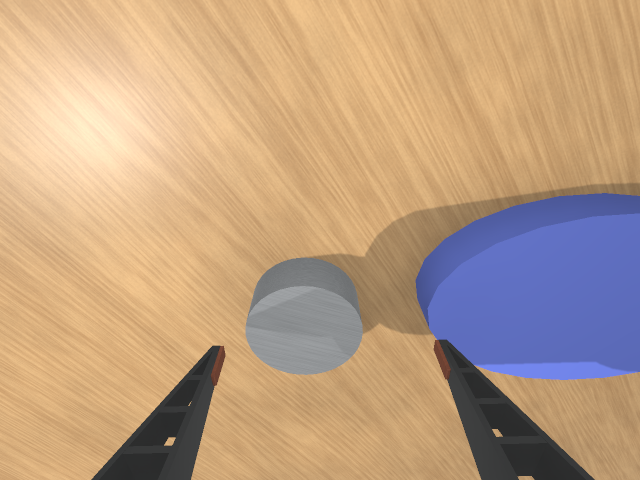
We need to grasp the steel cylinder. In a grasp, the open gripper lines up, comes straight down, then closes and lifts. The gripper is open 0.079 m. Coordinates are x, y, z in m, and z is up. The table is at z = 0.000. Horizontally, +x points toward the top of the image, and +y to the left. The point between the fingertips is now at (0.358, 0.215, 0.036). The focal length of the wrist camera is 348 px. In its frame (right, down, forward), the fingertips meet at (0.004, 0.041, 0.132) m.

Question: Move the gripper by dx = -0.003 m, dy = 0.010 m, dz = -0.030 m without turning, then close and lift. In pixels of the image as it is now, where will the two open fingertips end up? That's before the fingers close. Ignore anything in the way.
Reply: (218, 306) and (391, 301)

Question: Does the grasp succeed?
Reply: Yes

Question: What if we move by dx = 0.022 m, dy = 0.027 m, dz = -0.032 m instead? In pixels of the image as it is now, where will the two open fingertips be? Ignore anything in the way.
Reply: (173, 257) and (357, 252)

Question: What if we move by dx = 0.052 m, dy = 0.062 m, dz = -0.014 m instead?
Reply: (32, 209) and (264, 202)

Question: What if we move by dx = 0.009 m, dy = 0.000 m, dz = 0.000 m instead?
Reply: (221, 331) and (438, 325)
